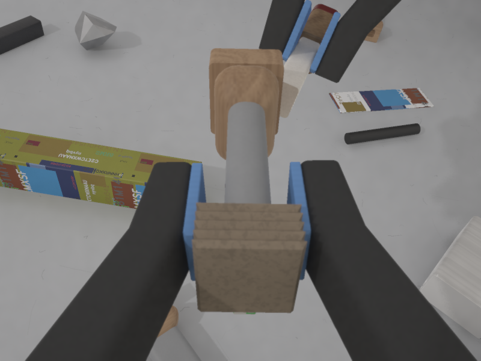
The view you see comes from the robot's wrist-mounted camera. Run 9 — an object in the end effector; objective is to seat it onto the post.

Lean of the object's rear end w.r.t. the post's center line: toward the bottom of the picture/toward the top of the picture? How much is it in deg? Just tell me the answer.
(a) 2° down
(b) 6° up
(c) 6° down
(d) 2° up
c

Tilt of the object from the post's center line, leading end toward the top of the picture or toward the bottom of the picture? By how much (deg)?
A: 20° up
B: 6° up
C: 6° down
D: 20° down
B

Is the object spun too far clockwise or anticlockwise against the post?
anticlockwise

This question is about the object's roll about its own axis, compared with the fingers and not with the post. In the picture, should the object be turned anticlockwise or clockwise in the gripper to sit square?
anticlockwise

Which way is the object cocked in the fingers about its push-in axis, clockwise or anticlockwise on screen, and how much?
clockwise, 2°

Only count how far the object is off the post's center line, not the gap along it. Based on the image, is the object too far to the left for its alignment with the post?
Yes

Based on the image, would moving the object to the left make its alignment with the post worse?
Yes

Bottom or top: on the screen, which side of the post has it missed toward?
top

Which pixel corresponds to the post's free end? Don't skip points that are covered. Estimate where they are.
x=281, y=99

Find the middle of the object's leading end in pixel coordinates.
x=245, y=85

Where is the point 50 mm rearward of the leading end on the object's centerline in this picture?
x=246, y=211

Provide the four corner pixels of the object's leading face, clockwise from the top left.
x=210, y=47, x=282, y=49, x=275, y=118, x=212, y=117

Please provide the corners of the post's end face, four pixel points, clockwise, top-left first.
x=275, y=78, x=299, y=88, x=286, y=119, x=263, y=109

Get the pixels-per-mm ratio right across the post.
3.3

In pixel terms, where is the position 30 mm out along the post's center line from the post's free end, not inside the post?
x=253, y=151

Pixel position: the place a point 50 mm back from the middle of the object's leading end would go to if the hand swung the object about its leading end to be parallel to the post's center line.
x=172, y=184

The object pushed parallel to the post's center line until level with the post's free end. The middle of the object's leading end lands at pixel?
x=249, y=80

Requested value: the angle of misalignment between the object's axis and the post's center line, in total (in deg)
18°
